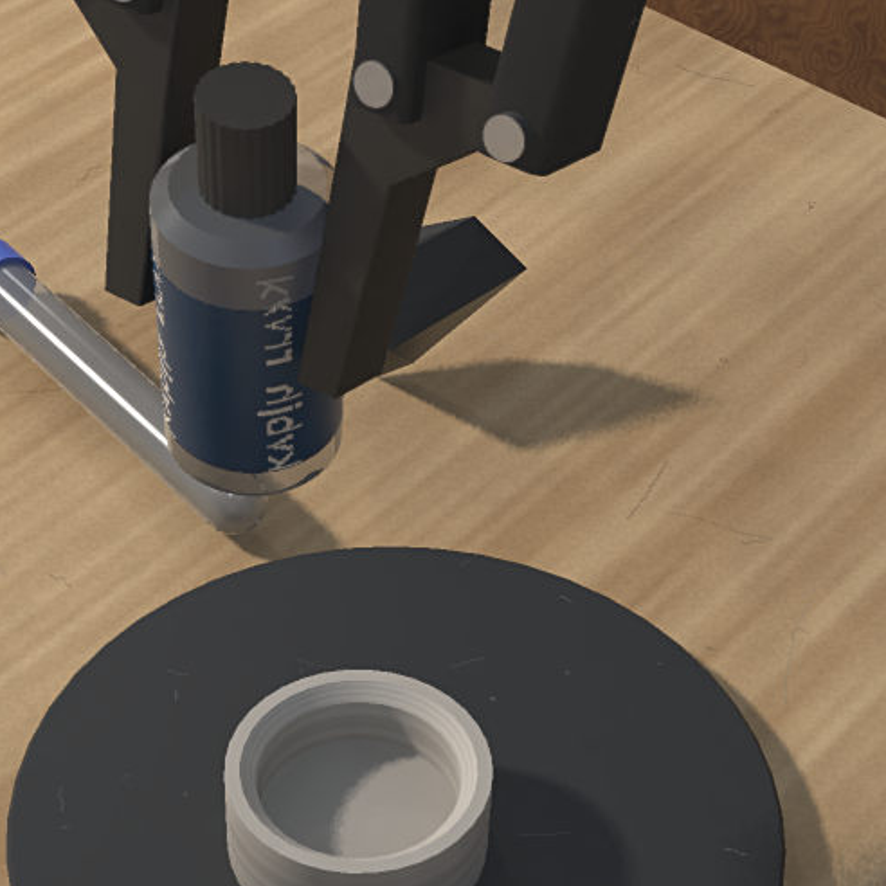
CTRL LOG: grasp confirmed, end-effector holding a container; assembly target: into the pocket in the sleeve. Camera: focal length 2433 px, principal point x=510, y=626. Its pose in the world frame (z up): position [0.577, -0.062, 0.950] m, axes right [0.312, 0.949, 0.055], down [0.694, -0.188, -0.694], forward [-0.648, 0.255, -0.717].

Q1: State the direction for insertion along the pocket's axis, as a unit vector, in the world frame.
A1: [0.00, 0.00, -1.00]
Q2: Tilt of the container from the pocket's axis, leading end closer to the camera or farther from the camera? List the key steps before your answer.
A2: Leading end at x=254, y=439
50 mm back along its center line: x=245, y=109
If it were straight, that would be at x=244, y=72
The difference has a component of 34.3 px closer to the camera
At about 5.61 px/mm, that's 34.3 / 5.61 = 6.1 mm
Its rear end leans asin(6.1 / 50) = 7° that way, so its leading end points farther from the camera
Answer: farther
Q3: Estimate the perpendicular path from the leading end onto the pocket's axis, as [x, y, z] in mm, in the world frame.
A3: [19.1, 7.7, 0.0]
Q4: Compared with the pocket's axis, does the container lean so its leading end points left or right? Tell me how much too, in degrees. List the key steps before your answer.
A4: Leading end at x=254, y=439
50 mm back along its center line: x=245, y=109
If it were straight, that would be at x=244, y=72
The difference has a component of 2.3 px right
At about 9.94 px/mm, that's 2.3 / 9.94 = 0.2 mm
Its rear end leans asin(0.2 / 50) = 0° that way
Answer: 0°
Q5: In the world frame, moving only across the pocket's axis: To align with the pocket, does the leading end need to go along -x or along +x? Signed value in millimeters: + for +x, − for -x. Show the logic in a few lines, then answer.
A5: Move right ≈ 12.3 mm, along [0.25, 0.97, 0.00]
Move farther from the camera ≈ -16.6 mm, along [-0.97, 0.25, 0.00]
x: 12.3 × 0.25 + -16.6 × -0.97 = 19.2 mm
Answer: +19.2
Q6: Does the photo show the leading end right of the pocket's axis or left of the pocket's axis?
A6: left
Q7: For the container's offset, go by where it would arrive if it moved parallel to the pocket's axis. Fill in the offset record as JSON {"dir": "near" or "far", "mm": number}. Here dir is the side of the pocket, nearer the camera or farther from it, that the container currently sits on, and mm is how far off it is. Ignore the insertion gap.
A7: {"dir": "far", "mm": 16.6}
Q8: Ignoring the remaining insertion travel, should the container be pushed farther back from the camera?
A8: No.
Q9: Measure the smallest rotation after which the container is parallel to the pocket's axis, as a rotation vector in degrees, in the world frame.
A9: [-2, -7, 0]
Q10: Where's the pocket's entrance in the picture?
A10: x=359, y=767
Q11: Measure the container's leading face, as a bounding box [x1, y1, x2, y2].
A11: [183, 388, 324, 493]
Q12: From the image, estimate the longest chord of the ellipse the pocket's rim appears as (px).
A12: 205 px
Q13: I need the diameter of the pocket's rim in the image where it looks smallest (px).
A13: 155 px
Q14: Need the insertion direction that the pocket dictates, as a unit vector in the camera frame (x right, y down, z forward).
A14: [-0.05, 0.69, 0.72]
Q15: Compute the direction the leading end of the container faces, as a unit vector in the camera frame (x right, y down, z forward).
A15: [-0.07, 0.60, 0.80]
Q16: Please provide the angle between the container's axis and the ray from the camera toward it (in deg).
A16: 41°
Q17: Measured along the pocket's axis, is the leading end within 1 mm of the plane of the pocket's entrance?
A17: no
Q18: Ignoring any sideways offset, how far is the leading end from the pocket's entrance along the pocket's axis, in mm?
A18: 39.5 mm
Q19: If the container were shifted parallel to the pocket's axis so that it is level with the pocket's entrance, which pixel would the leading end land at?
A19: x=260, y=670
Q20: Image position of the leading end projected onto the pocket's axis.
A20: x=362, y=537
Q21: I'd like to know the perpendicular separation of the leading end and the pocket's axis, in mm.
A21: 20.6 mm
